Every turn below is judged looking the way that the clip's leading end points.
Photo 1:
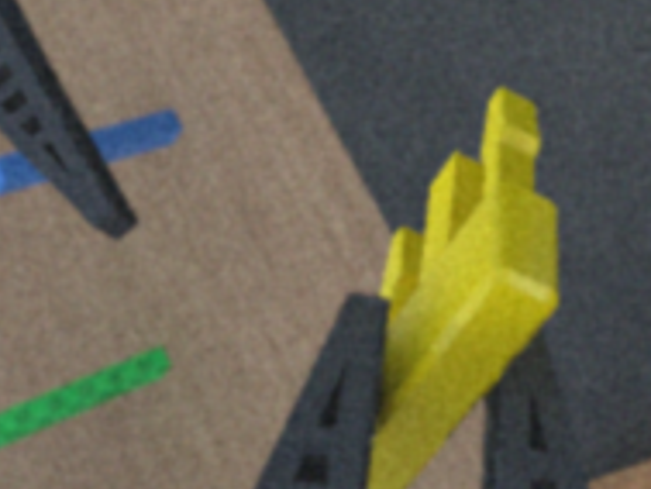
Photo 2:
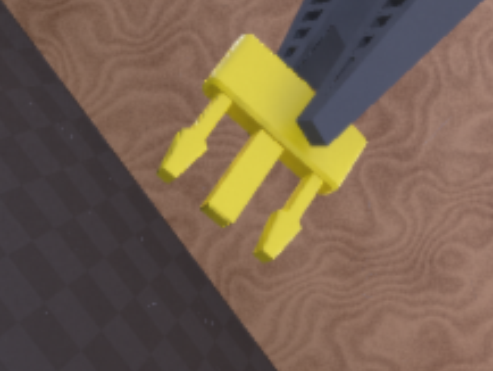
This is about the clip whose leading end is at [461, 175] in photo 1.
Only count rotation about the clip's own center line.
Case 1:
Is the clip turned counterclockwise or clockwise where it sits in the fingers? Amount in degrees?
Clockwise, 23°
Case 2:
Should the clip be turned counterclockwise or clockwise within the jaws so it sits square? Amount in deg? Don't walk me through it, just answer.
Counterclockwise, 23°
